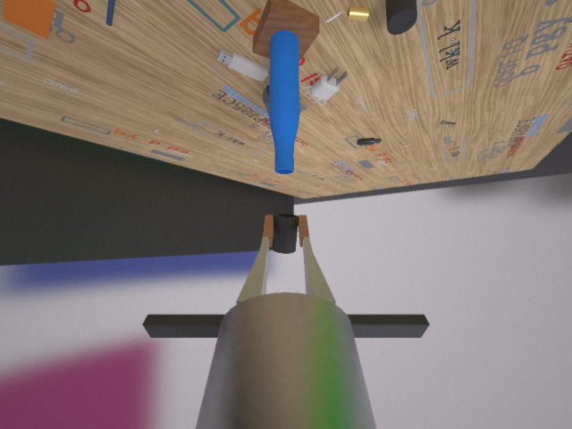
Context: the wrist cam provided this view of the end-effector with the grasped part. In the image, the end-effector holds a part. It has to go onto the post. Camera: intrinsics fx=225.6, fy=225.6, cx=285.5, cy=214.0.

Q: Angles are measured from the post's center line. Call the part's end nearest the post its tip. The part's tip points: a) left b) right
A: b
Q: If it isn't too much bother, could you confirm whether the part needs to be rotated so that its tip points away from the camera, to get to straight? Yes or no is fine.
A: Yes
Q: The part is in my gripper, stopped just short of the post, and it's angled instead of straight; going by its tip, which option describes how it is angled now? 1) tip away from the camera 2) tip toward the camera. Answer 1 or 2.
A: 2
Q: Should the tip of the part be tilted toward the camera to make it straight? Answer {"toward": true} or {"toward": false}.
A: {"toward": false}
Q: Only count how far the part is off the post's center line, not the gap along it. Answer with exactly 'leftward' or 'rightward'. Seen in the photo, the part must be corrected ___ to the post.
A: leftward
